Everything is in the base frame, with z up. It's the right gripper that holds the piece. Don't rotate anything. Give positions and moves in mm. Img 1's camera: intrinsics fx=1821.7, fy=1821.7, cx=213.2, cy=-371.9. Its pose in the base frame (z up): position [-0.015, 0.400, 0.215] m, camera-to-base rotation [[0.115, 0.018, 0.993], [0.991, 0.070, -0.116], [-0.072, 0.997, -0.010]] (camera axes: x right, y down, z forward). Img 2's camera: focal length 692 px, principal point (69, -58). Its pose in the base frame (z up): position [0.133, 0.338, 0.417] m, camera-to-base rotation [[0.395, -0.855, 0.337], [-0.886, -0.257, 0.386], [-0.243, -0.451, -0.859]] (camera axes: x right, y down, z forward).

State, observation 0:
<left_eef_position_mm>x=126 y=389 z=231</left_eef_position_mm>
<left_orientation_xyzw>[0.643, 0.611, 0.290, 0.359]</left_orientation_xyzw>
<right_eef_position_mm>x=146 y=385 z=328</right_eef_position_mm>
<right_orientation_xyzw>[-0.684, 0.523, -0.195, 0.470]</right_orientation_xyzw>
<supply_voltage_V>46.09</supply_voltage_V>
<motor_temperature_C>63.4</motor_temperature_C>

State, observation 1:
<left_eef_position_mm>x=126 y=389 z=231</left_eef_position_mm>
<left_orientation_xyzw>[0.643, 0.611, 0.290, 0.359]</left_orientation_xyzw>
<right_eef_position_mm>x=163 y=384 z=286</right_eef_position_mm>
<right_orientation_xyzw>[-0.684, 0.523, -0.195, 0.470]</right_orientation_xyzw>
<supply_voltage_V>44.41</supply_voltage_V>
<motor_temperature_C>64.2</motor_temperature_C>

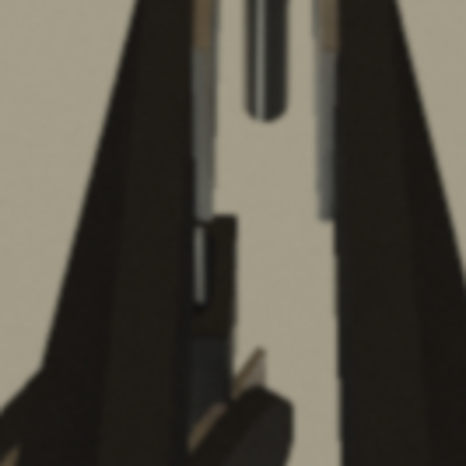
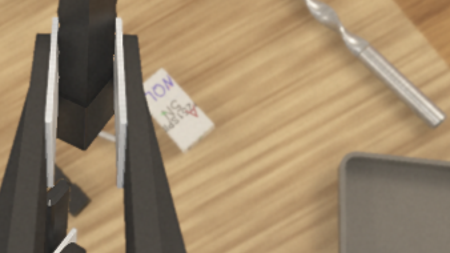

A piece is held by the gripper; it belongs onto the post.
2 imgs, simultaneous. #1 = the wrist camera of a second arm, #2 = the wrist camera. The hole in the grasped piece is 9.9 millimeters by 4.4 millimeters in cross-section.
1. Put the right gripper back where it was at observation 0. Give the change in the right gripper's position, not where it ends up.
x=-17 y=1 z=42
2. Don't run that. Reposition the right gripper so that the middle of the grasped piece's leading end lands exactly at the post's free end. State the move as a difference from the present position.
x=-14 y=7 z=-21
